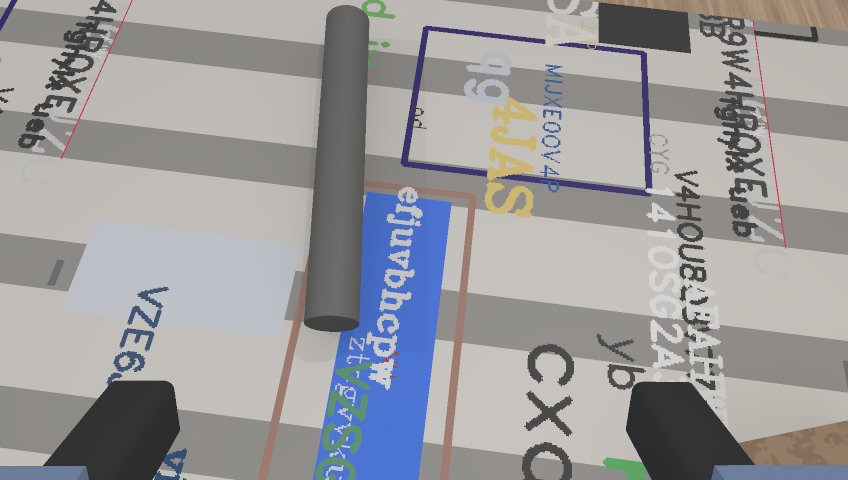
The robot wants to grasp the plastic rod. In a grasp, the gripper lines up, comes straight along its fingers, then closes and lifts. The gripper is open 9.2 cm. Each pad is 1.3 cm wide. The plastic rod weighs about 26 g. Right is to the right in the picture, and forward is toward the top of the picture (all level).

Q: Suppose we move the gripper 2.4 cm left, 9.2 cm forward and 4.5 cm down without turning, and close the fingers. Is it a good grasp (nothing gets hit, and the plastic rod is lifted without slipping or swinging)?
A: No

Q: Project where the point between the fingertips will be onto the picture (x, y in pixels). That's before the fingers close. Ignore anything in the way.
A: [336, 148]

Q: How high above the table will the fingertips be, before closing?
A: 1.8 cm
